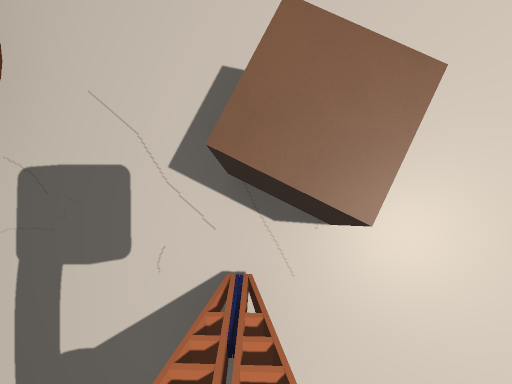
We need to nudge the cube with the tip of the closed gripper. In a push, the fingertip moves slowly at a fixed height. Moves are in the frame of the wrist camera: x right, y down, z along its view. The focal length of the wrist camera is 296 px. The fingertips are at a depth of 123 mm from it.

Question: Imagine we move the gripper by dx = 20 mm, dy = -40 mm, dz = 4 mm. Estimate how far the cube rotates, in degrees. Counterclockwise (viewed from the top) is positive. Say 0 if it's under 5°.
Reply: 0

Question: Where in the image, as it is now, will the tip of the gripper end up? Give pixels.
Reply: (287, 183)

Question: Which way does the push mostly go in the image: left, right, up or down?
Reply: up

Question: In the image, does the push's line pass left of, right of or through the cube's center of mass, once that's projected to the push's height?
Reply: Through it

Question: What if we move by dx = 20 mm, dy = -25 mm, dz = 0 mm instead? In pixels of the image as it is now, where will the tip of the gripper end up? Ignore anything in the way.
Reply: (289, 219)

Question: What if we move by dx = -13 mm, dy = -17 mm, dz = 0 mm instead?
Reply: (207, 239)
